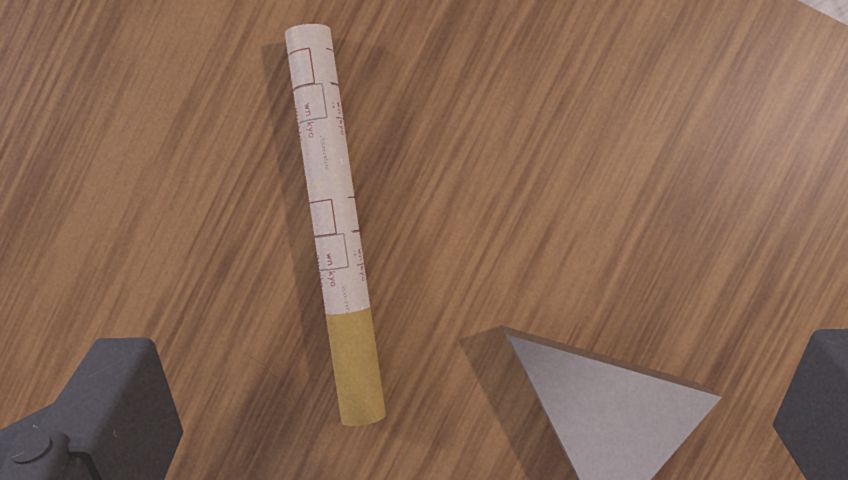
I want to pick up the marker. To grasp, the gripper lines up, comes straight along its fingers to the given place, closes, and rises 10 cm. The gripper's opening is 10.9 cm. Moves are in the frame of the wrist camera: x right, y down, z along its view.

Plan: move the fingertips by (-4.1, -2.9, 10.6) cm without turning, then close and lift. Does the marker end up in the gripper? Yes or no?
Yes
